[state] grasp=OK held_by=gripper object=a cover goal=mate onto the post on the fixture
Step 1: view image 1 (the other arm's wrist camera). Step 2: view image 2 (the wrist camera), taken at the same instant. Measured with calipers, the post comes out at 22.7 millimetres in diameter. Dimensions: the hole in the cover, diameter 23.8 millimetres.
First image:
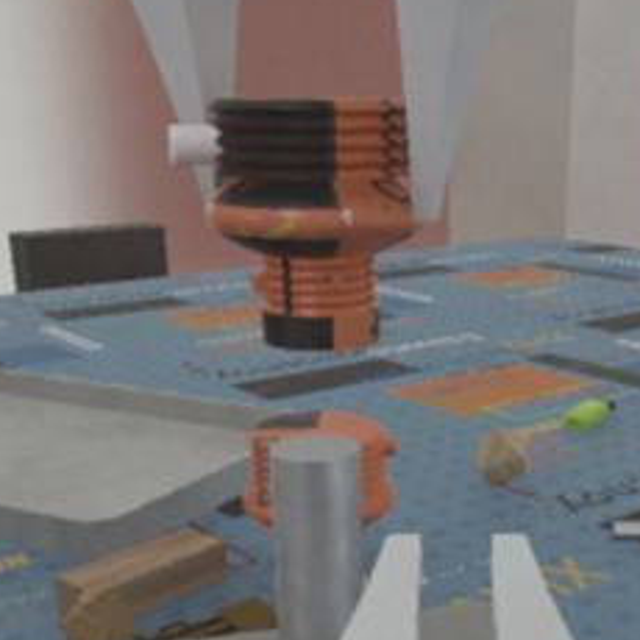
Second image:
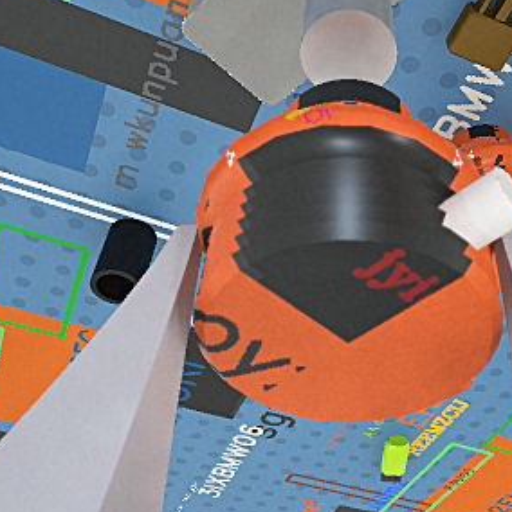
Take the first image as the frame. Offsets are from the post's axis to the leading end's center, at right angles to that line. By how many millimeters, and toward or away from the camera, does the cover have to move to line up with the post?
4 mm toward the camera.

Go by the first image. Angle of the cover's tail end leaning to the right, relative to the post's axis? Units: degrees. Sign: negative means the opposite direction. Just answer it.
0

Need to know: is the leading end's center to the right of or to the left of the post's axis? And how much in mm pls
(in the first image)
right, 3 mm

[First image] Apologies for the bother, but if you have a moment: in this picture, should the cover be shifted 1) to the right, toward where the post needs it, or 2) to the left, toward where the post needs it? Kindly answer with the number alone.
2
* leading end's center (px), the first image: (321, 339)
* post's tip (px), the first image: (314, 448)
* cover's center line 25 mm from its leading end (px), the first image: (317, 234)
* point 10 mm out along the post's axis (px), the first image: (312, 409)
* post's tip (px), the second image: (348, 55)
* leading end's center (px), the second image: (347, 137)
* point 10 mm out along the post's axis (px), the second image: (348, 77)
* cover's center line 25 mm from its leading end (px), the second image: (347, 215)
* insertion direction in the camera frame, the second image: [0.01, -0.67, 0.75]
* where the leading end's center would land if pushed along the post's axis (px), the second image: (347, 74)
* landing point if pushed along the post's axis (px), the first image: (325, 442)
